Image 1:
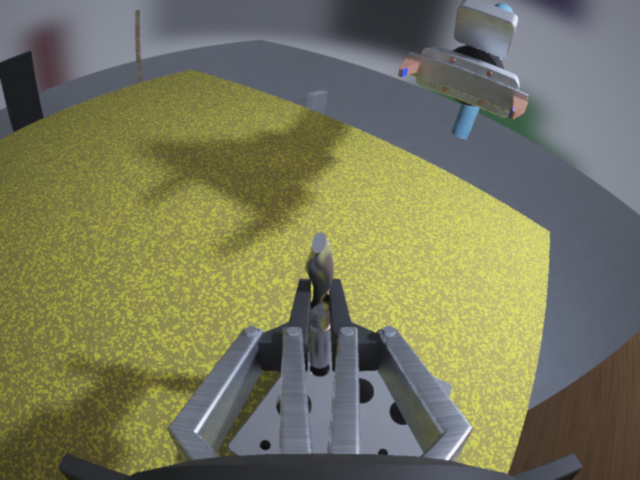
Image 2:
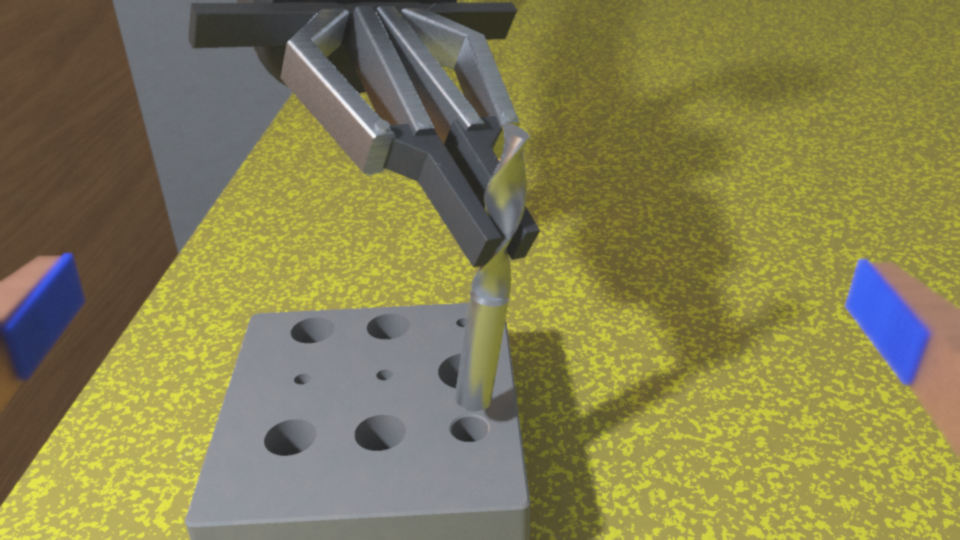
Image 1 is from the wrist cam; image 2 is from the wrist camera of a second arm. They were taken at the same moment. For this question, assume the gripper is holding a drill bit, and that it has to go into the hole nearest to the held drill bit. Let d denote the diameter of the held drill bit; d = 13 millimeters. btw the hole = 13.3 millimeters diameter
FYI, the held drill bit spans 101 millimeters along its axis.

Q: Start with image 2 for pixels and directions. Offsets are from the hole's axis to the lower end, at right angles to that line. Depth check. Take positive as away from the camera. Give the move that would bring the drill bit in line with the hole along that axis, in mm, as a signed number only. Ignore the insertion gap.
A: -0.9
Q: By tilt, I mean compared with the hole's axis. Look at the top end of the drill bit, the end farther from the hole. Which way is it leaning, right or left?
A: Right
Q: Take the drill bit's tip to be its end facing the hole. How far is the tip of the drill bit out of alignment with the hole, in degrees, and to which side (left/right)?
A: 9 degrees, left
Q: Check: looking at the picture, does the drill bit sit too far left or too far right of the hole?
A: Too far right
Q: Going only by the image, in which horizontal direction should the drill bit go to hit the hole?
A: Leftward
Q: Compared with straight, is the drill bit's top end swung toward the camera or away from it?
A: The top end is swung away from the camera.
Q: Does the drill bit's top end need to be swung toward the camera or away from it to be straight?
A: The top end needs to be swung toward the camera.
